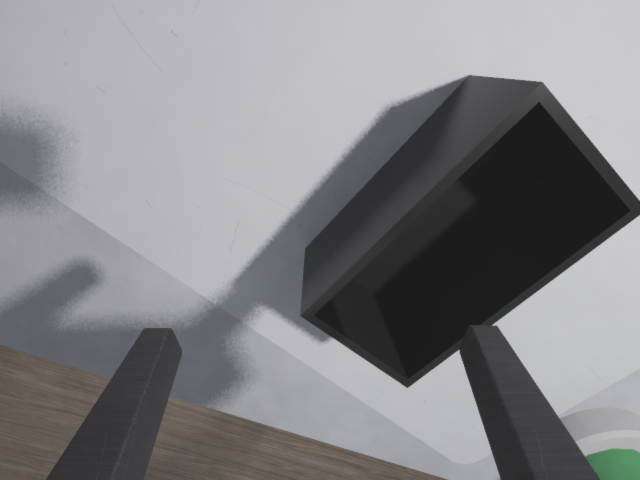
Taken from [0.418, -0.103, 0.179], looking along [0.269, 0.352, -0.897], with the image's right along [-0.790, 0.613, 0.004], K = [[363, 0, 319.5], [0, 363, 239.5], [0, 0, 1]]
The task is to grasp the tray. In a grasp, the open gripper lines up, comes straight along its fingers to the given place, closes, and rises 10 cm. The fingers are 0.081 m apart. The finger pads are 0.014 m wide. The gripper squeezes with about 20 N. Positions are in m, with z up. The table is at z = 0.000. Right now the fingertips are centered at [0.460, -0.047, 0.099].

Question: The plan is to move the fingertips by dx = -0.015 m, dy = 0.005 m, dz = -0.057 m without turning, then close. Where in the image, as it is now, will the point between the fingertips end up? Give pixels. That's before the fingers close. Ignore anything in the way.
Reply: [355, 235]

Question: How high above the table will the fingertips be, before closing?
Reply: 0.042 m

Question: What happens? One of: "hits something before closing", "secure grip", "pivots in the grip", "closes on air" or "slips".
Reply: secure grip

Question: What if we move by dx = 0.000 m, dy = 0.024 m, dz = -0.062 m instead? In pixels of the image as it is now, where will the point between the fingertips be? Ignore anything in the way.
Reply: [351, 277]

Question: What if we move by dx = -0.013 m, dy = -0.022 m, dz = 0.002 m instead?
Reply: [305, 263]
